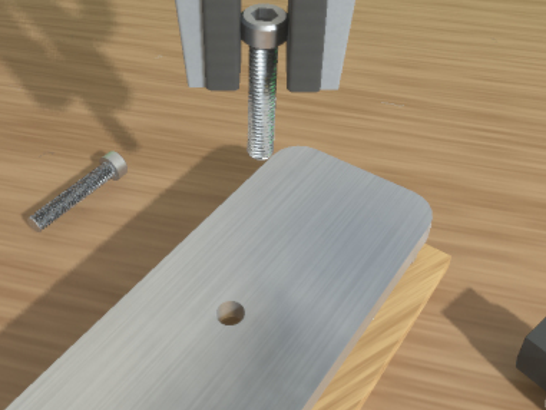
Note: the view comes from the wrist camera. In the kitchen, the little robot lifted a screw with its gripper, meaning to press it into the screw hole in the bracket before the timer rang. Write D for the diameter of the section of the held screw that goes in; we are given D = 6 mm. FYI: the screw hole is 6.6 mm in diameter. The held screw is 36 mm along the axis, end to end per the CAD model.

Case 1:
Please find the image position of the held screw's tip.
x=260, y=151
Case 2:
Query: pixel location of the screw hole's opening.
x=230, y=313
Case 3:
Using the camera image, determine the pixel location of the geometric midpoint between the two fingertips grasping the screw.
x=263, y=72
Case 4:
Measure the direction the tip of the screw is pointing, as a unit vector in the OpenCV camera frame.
[-0.02, 0.74, 0.67]
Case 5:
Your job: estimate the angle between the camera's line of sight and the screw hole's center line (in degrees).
35°
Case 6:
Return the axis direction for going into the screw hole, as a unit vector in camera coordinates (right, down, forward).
[0.02, 0.77, 0.63]
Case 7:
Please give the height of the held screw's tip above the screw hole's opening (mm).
27.0 mm
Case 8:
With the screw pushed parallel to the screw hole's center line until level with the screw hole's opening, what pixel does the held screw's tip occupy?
x=262, y=232
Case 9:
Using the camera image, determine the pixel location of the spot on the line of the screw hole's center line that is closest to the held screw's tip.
x=224, y=231
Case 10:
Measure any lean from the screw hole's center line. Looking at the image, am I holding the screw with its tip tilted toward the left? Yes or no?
Yes
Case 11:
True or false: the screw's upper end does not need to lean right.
true
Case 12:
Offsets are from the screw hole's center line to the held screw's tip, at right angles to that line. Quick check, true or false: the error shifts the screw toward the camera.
False
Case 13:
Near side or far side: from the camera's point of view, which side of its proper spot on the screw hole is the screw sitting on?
Far side
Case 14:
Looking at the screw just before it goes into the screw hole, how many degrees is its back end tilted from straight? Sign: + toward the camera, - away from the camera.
+3°
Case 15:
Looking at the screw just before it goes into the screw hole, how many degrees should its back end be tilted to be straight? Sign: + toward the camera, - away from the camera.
-3°
